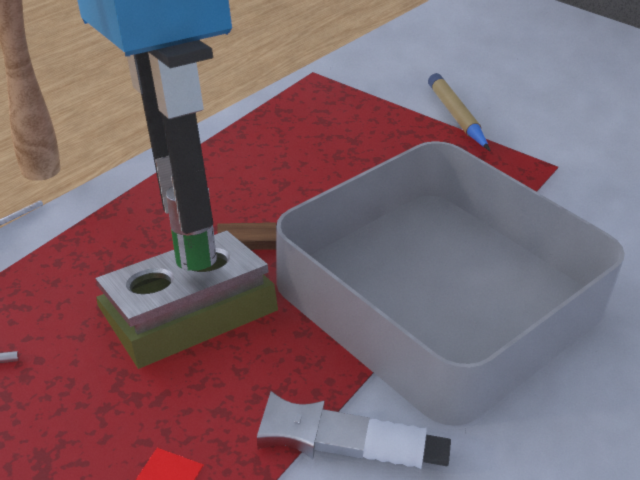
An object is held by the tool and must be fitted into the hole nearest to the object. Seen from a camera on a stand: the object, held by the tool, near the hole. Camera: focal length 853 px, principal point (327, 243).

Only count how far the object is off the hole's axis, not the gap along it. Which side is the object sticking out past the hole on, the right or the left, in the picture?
left
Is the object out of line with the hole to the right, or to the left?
left
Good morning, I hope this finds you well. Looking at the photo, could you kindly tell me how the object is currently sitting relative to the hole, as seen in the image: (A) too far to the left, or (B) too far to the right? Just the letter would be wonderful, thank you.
A
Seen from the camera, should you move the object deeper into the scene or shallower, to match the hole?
Deeper
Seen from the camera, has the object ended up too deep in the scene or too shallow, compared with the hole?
Too shallow
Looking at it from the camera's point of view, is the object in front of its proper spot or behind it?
front
